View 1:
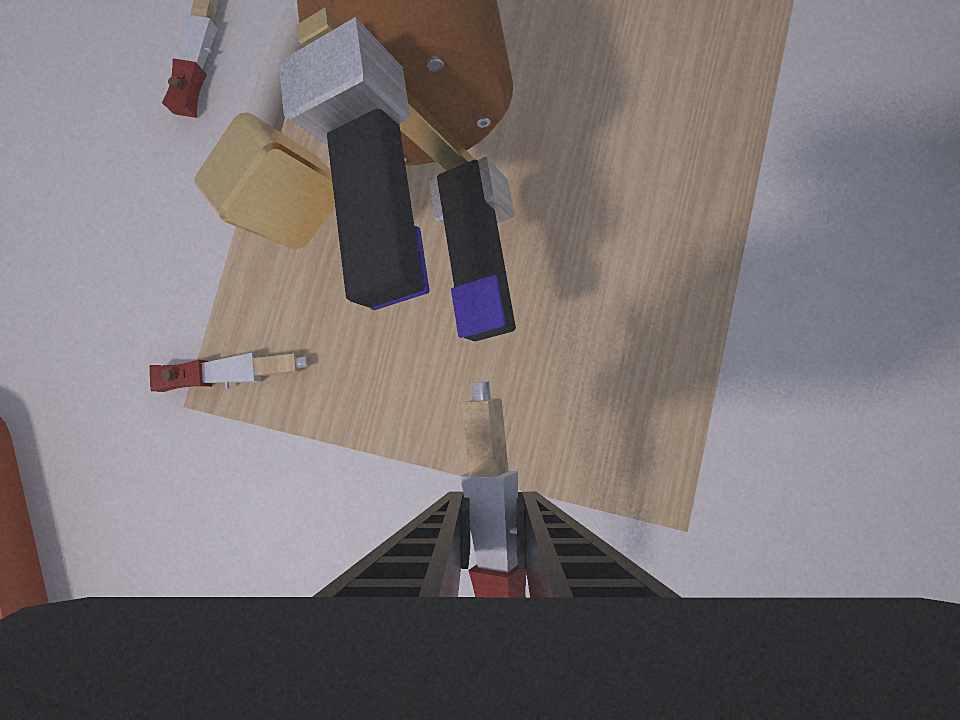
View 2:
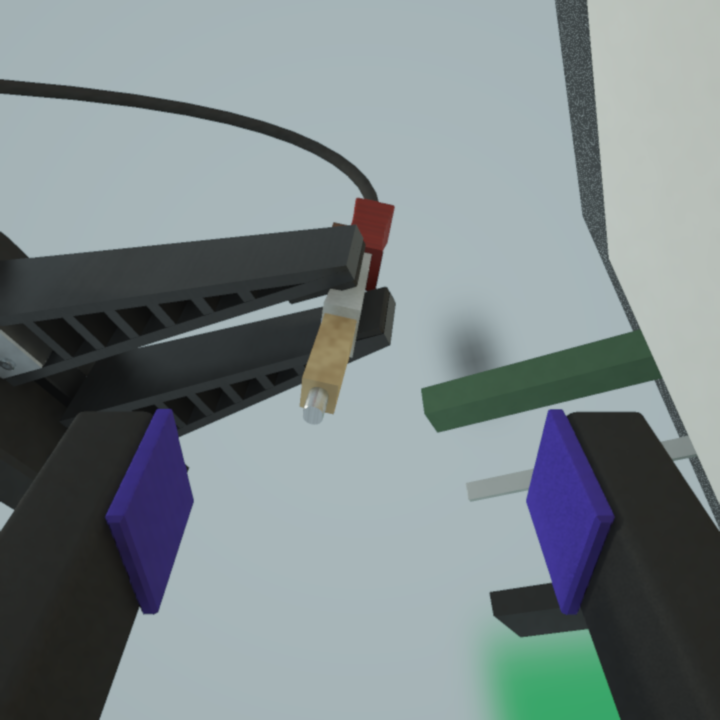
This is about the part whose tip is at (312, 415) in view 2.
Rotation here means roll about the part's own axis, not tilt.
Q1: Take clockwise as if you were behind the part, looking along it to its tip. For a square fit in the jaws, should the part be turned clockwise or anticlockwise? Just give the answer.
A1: Clockwise

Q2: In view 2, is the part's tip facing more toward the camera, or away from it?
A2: Toward
